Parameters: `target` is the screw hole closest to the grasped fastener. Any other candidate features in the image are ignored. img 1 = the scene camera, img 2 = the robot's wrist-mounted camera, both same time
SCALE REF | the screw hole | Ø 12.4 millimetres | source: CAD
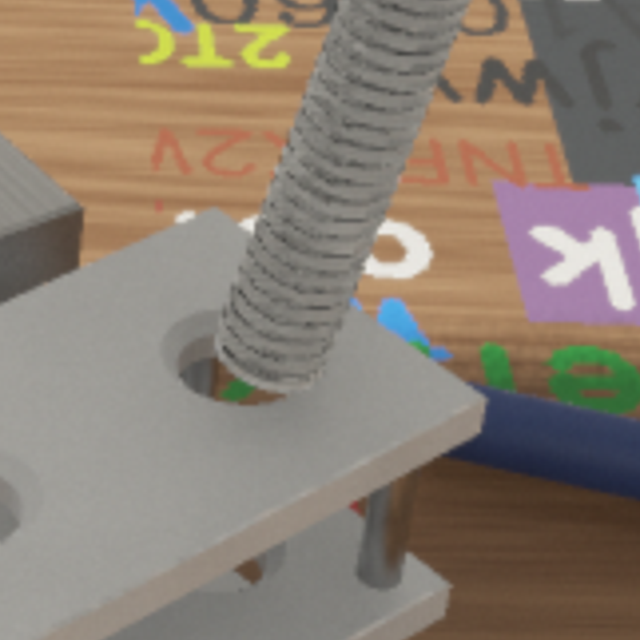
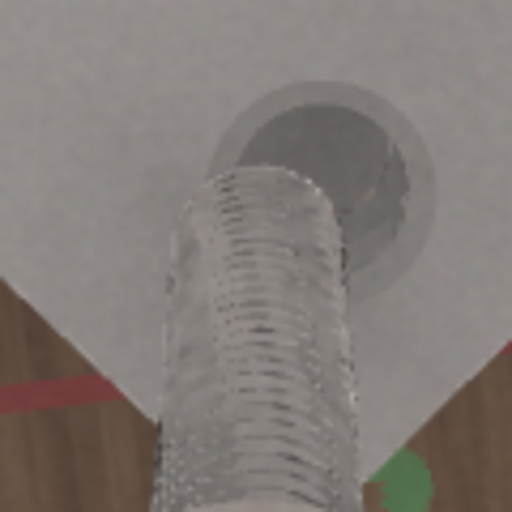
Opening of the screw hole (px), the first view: (237, 355)
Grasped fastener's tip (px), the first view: (267, 357)
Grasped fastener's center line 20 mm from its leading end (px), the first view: (326, 204)
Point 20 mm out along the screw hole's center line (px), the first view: (259, 198)
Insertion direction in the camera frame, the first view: [-0.07, 0.83, 0.56]
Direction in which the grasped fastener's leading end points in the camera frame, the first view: [-0.25, 0.79, 0.56]
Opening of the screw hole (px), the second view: (321, 195)
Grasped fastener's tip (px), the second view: (259, 243)
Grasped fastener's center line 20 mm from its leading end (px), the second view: (258, 352)
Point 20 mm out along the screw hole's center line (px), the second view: (328, 243)
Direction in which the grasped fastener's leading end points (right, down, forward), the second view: [0.00, -0.41, 0.91]
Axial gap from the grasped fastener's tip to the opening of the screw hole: 0.0036 m
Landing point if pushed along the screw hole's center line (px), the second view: (259, 235)
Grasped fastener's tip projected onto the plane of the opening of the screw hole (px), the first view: (263, 384)
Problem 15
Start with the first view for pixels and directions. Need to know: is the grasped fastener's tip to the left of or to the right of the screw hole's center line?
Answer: Right
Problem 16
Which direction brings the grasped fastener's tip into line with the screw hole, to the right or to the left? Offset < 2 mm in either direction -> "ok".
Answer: Left
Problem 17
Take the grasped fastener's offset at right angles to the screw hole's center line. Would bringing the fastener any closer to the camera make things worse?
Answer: Yes
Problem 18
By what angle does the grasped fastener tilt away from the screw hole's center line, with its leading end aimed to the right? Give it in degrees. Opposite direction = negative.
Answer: -10.3
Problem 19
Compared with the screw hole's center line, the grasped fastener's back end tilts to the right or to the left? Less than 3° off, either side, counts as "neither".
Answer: Right
